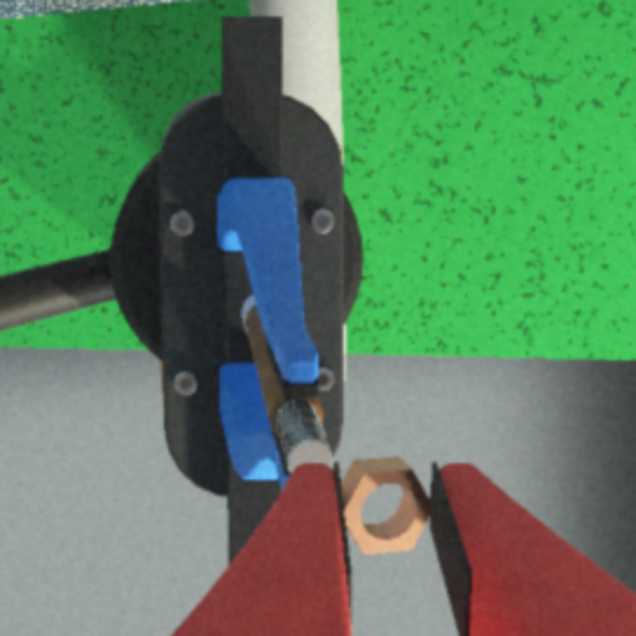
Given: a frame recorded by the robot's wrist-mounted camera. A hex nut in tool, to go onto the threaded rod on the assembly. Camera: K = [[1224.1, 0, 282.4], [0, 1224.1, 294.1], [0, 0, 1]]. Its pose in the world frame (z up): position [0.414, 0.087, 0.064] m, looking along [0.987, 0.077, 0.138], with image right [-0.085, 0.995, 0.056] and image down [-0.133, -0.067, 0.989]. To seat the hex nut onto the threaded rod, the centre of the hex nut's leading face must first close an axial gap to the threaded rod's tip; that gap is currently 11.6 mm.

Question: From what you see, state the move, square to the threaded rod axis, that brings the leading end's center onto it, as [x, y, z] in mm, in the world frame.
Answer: [0.0, -6.3, -0.6]
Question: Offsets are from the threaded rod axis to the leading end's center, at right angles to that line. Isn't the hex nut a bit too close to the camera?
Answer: No
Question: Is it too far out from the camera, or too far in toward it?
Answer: Too far out from the camera, 2.4 mm.
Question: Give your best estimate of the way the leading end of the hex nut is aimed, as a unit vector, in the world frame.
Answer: [0.99, -0.15, -0.05]
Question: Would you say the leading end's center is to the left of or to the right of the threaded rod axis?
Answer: right
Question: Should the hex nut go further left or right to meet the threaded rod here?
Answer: left
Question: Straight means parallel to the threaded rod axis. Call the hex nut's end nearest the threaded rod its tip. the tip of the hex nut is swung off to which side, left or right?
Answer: left
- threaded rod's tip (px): (310, 461)
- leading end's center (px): (374, 496)
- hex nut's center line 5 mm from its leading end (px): (388, 511)
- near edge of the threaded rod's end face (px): (302, 441)
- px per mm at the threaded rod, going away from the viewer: 7.5
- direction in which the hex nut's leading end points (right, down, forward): [-0.24, -0.18, 0.96]
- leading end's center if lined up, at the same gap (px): (321, 496)
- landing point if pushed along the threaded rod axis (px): (359, 461)
